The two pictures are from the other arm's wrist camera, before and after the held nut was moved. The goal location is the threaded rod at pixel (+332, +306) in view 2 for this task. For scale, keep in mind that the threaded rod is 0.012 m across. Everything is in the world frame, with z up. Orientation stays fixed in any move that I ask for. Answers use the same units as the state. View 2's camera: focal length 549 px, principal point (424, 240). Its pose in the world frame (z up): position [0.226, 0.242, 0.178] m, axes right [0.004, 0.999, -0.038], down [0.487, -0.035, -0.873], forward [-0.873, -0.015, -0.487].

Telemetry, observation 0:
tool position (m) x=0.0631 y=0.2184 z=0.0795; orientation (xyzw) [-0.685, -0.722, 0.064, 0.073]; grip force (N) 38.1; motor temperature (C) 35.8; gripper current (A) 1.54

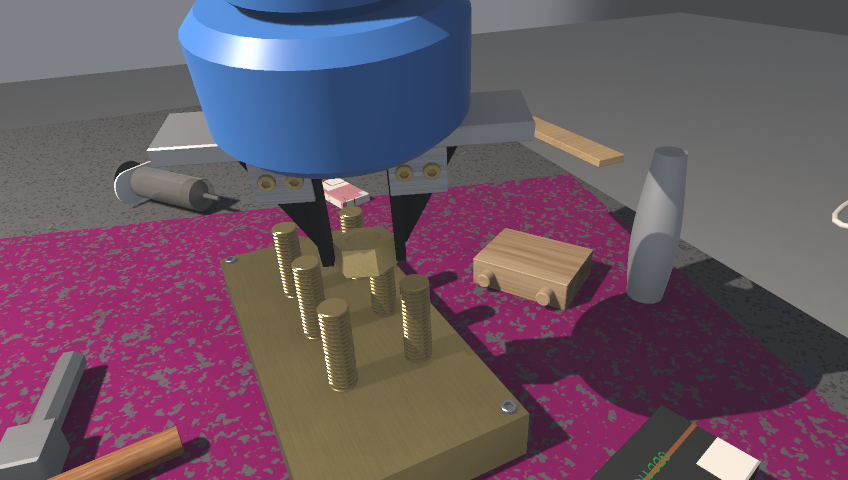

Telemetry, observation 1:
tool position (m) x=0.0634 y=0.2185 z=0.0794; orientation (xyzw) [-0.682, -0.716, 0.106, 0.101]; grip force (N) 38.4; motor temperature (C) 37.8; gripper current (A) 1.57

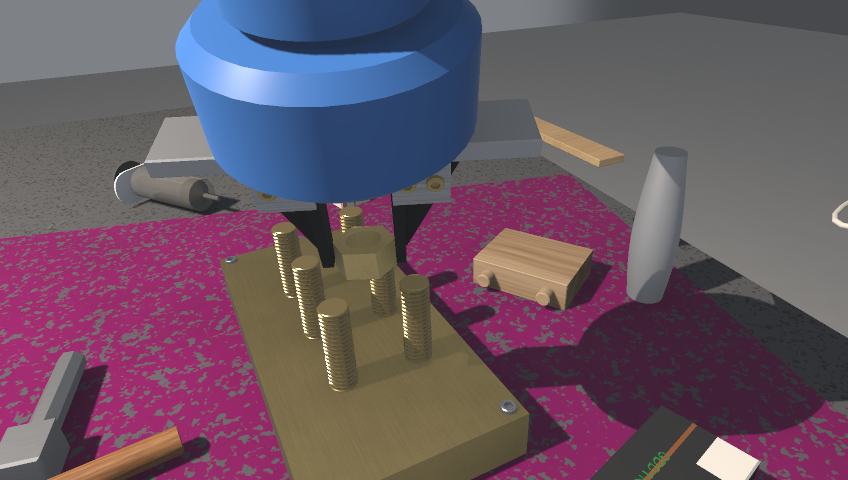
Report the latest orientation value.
[-0.682, -0.716, 0.106, 0.101]
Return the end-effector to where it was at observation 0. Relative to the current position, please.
x=-0.0003 y=-0.0001 z=0.0001
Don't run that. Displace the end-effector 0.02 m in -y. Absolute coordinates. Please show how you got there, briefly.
Now at x=0.0634 y=0.2185 z=0.0794
Move by x=0.0000 y=-0.0200 z=0.0000
x: 0.0634 + 0.0000 = 0.0634
y: 0.2185 - 0.0200 = 0.1985
z: 0.0794 + 0.0000 = 0.0794
Answer: x=0.0634 y=0.1985 z=0.0794
